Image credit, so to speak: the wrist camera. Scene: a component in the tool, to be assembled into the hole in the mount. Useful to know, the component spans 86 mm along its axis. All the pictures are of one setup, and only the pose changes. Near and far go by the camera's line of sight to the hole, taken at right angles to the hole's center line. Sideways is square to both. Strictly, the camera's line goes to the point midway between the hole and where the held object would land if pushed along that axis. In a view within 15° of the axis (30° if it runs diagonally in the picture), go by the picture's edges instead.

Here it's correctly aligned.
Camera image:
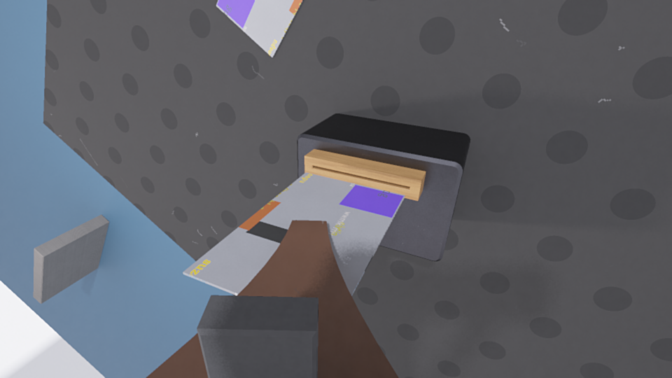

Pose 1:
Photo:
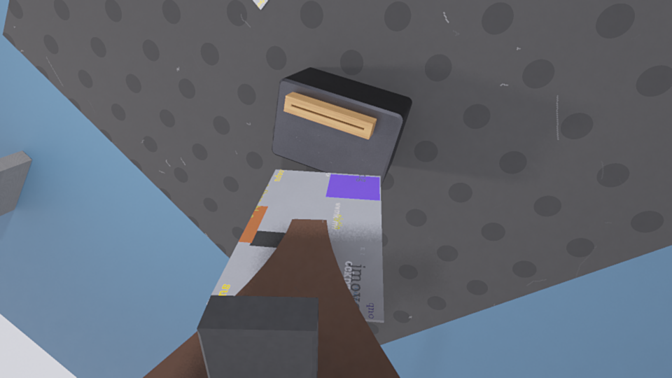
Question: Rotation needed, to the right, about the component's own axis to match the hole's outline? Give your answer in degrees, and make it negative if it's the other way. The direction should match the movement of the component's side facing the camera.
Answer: 11

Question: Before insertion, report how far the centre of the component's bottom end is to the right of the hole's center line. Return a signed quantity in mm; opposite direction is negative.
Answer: 25.2

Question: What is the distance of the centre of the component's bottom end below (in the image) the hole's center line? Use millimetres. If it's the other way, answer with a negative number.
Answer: 7.1

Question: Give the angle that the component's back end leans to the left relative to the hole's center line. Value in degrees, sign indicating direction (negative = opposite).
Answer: -13

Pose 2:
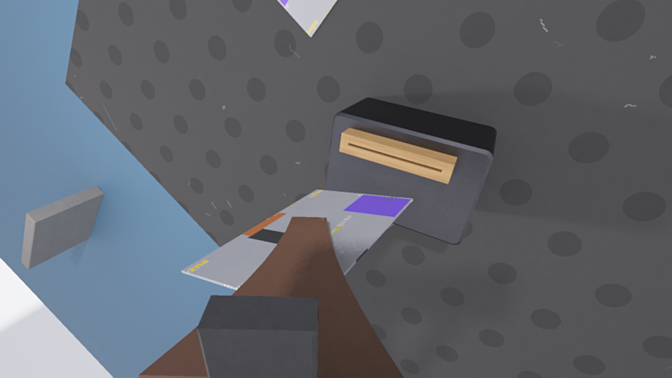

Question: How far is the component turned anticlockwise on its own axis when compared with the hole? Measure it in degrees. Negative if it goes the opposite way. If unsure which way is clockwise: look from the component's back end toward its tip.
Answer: 16

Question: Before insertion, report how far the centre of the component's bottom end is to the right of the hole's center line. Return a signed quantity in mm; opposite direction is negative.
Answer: -7.0

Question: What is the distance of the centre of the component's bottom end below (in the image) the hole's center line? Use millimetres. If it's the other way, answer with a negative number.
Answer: 10.9

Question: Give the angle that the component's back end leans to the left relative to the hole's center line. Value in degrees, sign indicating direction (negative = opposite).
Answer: 5

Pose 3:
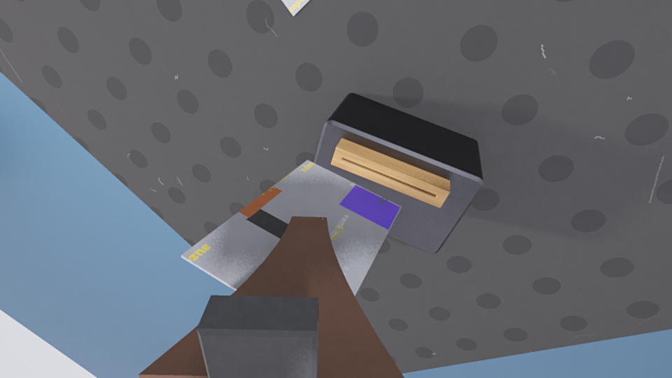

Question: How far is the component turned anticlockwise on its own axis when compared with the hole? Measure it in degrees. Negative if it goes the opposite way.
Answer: 1

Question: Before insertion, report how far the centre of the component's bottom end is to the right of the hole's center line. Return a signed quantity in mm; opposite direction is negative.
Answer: -16.4

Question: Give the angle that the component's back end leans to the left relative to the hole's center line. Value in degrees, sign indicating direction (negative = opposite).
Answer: 9

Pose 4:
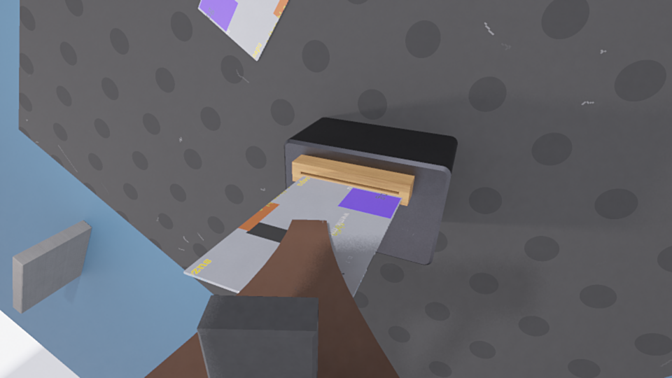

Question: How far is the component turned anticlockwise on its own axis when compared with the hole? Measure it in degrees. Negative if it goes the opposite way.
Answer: 0

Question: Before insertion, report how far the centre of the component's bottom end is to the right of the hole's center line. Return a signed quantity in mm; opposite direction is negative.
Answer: 2.5

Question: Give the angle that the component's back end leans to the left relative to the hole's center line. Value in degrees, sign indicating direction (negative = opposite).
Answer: 2

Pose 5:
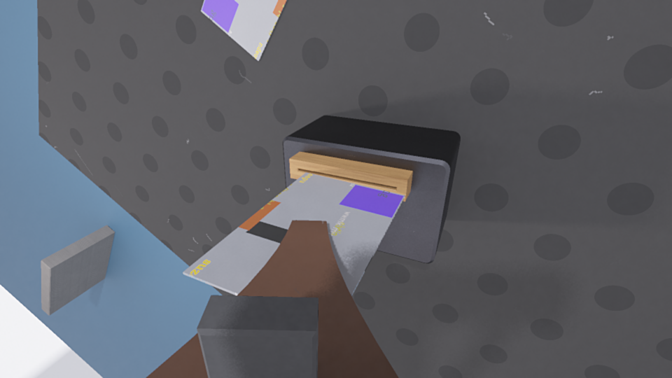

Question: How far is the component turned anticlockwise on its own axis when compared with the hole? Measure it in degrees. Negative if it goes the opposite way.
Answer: -2

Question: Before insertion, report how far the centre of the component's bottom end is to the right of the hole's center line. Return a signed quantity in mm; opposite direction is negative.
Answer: 4.9

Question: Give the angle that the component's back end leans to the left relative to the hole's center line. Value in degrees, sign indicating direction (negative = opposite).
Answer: 0

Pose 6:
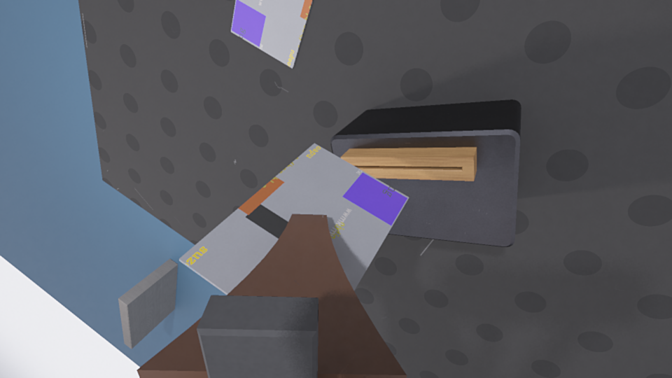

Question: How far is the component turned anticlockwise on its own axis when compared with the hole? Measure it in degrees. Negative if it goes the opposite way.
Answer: -31

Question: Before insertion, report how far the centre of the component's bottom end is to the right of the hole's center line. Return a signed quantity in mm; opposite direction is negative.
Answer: -15.6

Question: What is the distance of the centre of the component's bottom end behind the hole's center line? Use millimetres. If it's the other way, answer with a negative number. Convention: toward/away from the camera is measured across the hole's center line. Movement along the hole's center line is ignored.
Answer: 10.8
